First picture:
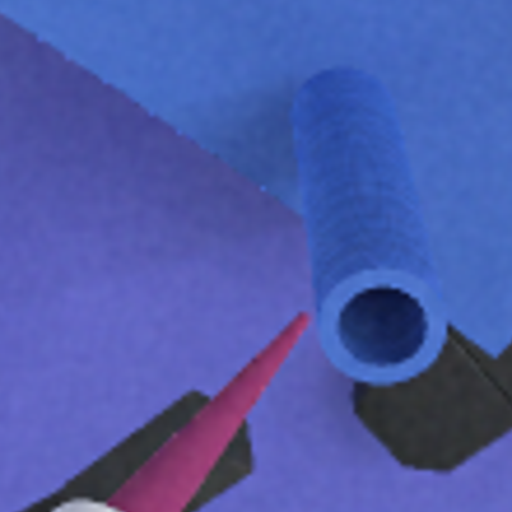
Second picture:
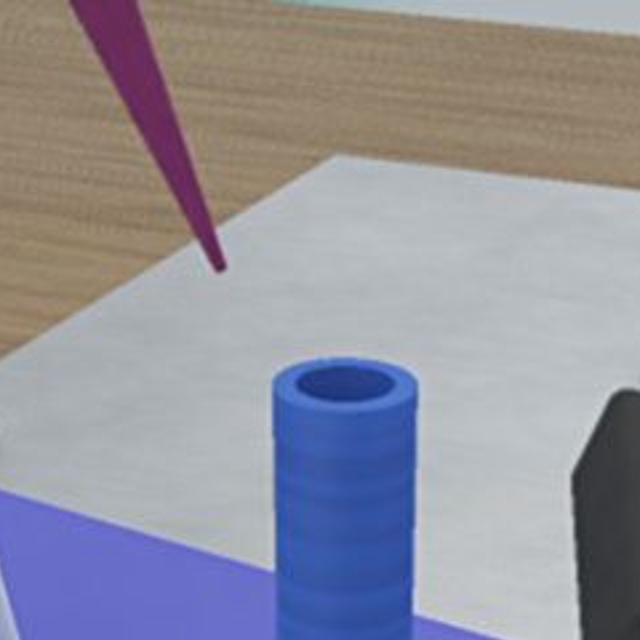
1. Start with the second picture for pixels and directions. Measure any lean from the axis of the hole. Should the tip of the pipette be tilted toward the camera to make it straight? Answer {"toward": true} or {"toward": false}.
{"toward": true}

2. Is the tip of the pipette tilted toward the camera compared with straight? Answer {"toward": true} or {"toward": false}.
{"toward": false}

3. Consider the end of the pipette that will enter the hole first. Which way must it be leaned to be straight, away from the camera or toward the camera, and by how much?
Toward the camera, 23°

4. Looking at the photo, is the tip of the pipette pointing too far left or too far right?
It's pointing too far right.

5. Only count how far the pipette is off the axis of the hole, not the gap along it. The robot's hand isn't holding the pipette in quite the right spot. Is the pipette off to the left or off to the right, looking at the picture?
It's off to the left.
